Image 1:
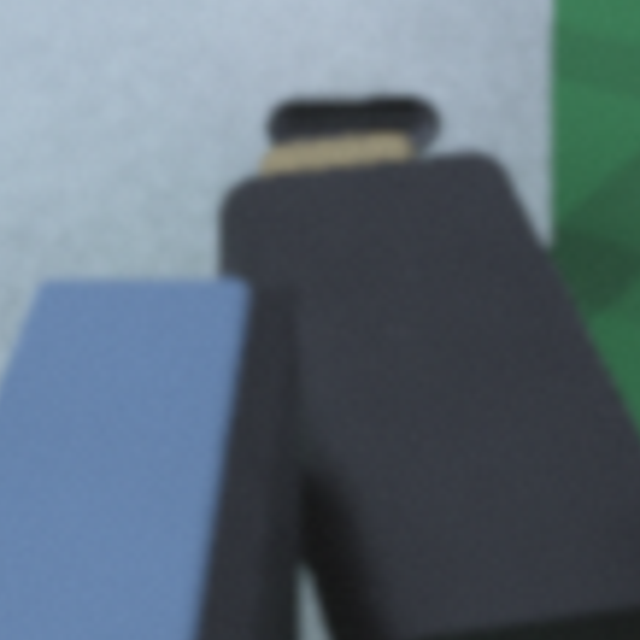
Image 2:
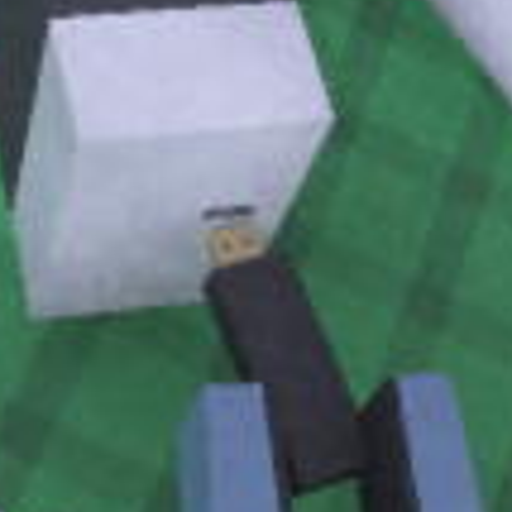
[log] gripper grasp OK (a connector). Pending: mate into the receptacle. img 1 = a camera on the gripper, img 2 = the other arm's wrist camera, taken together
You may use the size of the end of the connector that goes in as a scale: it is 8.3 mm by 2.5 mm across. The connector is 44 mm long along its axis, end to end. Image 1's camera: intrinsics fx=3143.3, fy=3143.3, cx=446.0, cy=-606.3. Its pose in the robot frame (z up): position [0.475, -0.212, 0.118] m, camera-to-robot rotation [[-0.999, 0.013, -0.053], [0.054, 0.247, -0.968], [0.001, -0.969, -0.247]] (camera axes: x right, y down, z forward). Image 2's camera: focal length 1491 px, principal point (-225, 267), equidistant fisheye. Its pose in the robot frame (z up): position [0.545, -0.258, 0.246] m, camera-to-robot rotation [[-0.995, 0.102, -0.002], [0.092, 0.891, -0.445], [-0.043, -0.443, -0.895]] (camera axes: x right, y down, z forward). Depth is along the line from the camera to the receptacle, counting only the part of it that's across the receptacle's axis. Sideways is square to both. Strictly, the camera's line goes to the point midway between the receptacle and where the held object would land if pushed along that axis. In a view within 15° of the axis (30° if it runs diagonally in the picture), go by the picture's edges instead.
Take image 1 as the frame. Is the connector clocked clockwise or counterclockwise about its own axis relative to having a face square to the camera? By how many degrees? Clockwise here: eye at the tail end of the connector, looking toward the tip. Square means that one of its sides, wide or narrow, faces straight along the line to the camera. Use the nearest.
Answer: 19.4° clockwise
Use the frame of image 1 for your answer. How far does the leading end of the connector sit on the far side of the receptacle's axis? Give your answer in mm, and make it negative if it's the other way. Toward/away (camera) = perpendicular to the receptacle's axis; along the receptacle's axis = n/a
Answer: +0.3
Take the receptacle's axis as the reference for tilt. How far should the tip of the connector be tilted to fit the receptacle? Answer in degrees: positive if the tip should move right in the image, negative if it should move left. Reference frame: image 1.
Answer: +9.8°
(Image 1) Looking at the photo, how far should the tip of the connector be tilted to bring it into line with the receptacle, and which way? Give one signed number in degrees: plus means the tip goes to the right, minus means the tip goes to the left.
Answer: 9.8°
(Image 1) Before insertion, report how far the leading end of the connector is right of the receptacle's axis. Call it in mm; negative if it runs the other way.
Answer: -1.0
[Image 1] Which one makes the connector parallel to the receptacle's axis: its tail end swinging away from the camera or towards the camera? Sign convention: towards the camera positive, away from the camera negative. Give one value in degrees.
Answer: +0.4
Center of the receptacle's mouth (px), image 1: (353, 125)
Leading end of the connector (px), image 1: (336, 160)
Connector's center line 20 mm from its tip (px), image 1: (419, 367)
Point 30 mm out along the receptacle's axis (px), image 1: (371, 453)
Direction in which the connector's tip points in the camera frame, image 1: [-0.22, -0.24, 0.94]
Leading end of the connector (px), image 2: (227, 230)
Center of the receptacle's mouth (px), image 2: (229, 212)
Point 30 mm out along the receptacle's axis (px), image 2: (271, 384)
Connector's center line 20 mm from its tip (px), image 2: (275, 340)
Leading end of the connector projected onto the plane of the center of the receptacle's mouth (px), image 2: (223, 213)
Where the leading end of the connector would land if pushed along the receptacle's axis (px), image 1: (334, 132)
